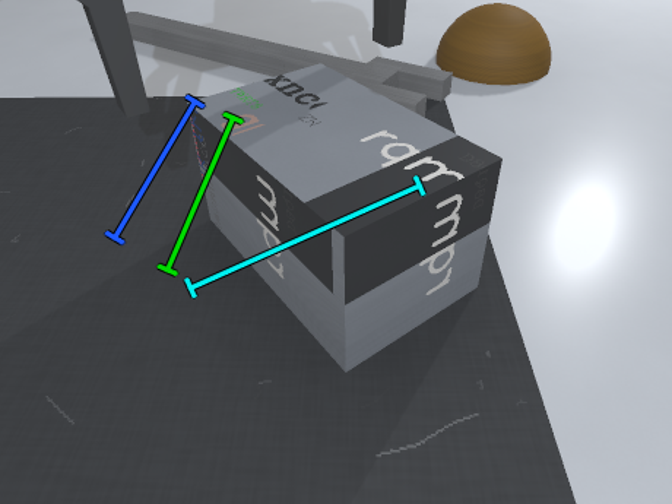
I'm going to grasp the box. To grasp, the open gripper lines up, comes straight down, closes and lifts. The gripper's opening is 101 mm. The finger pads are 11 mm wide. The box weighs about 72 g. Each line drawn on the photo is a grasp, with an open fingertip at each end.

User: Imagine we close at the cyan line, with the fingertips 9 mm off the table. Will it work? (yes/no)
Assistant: yes
